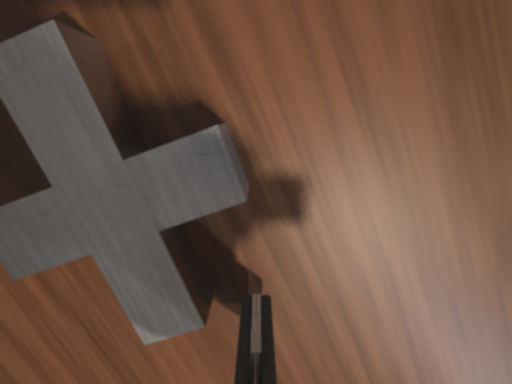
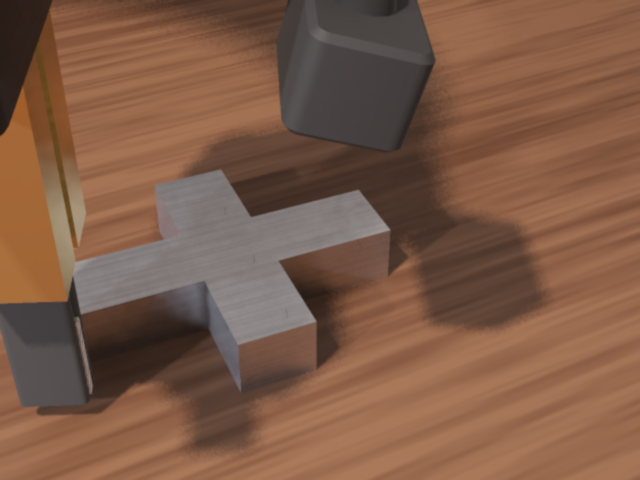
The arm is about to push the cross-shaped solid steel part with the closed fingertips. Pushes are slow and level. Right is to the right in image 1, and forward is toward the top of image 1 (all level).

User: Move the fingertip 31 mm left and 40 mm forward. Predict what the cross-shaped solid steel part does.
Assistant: It slides along with almost no turn.
